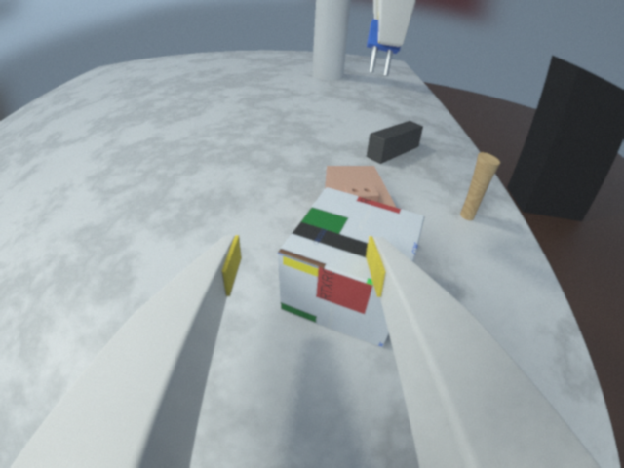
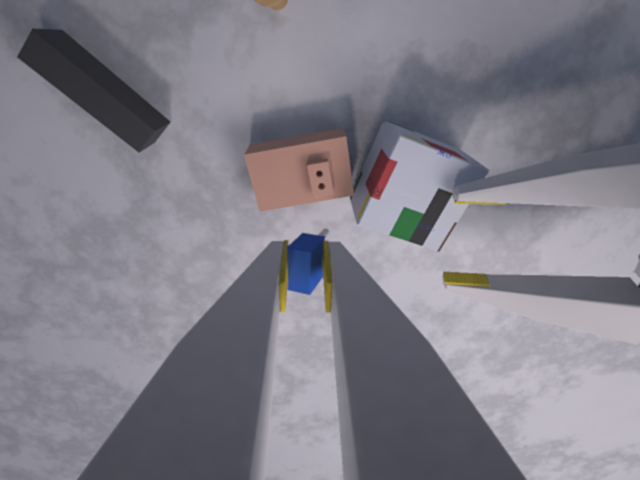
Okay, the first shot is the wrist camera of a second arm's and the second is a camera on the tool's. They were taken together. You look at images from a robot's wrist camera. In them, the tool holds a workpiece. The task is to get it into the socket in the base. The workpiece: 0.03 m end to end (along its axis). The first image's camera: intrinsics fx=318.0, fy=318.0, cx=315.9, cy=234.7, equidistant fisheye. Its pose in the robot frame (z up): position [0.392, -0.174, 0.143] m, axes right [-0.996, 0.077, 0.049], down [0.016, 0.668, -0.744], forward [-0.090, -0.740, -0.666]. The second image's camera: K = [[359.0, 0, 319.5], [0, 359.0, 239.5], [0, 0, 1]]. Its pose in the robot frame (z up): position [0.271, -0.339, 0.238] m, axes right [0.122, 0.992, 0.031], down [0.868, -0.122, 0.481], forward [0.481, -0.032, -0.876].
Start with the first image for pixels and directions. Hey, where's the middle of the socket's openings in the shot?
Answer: (361, 189)
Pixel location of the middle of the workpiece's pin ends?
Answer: (378, 74)
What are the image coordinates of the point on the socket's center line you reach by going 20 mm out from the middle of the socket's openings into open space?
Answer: (365, 163)
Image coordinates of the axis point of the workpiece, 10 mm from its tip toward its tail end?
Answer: (381, 56)
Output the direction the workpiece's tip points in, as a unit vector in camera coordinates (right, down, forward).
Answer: [-0.17, 0.92, 0.35]
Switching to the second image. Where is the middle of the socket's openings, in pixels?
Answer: (320, 180)
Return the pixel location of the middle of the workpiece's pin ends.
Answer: (325, 240)
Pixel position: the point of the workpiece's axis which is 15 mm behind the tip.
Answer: (313, 254)
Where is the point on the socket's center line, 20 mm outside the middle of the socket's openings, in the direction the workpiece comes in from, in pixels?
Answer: (321, 192)
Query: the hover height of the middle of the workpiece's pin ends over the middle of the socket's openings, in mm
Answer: 76 mm
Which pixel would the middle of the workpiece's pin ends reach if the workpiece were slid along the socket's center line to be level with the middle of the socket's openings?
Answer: (319, 179)
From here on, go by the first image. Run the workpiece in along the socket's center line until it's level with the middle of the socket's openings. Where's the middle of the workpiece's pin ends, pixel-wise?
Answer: (361, 189)
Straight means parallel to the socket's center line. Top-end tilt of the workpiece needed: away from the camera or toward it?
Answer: The top end needs tilting 21.7° toward the camera.
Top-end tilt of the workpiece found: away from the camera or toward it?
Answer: The top end is tilted 21.7° away from the camera.
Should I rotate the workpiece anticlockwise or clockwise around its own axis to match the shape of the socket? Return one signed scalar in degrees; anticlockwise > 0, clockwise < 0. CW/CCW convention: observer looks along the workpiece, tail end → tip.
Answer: +11.1
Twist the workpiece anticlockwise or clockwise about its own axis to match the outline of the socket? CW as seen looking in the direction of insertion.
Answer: anticlockwise
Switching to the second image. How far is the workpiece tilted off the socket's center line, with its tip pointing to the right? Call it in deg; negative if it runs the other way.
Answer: +20.2
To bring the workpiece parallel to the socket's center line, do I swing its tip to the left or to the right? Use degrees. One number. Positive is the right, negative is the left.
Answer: -20.2
